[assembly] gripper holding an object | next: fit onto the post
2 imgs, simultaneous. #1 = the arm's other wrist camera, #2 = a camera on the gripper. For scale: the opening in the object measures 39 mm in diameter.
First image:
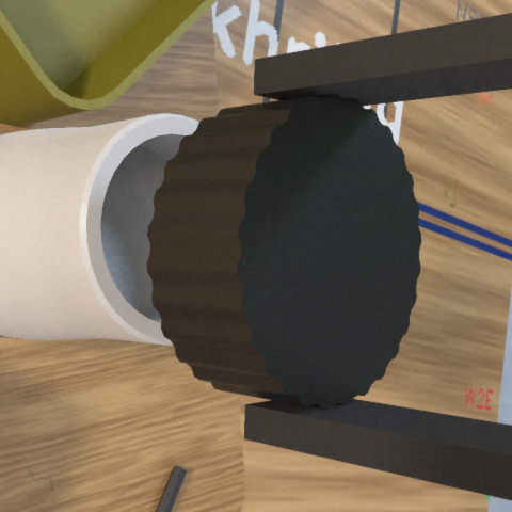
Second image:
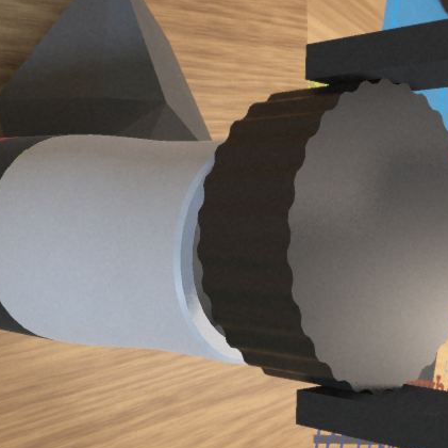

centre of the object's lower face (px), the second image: (302, 235)
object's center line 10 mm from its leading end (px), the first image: (304, 251)
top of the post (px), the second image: (255, 252)
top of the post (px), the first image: (178, 229)

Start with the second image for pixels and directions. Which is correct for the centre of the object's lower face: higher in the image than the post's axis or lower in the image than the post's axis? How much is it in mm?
3 mm higher
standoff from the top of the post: 12 mm
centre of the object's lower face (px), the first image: (252, 250)
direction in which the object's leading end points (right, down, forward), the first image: [-0.70, -0.04, 0.71]

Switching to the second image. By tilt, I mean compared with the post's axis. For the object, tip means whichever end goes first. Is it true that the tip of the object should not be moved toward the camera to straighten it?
No

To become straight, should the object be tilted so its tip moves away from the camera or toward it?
It should be tilted so its tip moves toward the camera.

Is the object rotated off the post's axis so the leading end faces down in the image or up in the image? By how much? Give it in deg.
1° down
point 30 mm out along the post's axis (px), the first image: (323, 223)
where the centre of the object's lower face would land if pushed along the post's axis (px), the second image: (240, 232)
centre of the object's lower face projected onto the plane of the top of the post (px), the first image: (197, 251)

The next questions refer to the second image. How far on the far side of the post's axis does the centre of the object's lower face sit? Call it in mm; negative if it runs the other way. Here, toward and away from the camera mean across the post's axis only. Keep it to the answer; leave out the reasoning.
-4
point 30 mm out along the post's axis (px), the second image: (416, 265)
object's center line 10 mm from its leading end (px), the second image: (354, 236)

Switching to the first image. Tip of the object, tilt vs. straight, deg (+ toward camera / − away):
4°
